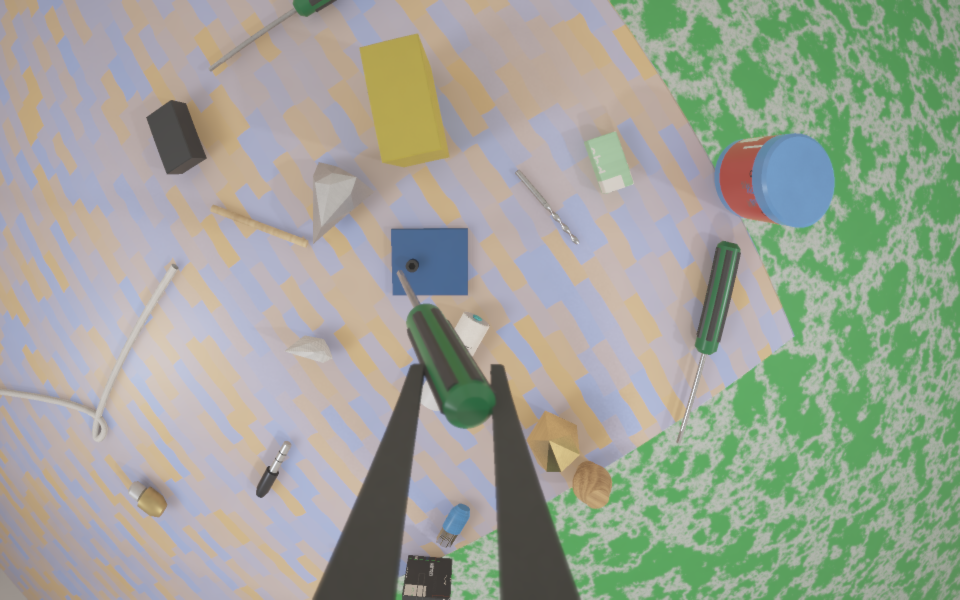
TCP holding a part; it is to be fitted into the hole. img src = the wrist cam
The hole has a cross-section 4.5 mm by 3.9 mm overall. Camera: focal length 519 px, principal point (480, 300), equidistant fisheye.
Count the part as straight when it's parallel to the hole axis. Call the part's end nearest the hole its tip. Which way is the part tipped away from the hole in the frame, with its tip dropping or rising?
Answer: rising
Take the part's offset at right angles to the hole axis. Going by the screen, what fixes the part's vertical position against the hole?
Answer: Bring it lower
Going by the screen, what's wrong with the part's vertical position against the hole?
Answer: It's high
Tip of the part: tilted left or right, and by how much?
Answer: Left by 16°
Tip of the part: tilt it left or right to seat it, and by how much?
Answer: Right by 16°
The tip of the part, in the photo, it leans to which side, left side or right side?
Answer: left
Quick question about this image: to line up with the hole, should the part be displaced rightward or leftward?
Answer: It should be displaced rightward.
